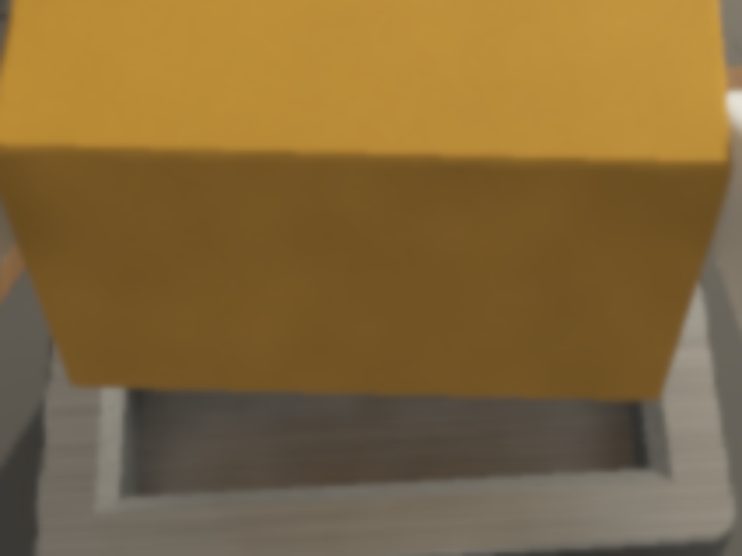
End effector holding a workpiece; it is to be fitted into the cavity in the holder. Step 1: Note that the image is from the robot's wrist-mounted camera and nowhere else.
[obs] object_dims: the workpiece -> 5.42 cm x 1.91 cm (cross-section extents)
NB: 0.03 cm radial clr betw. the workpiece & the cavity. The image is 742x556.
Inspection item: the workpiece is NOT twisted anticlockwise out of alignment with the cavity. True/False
True
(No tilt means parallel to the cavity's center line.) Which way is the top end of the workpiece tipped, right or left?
It's tipped right.
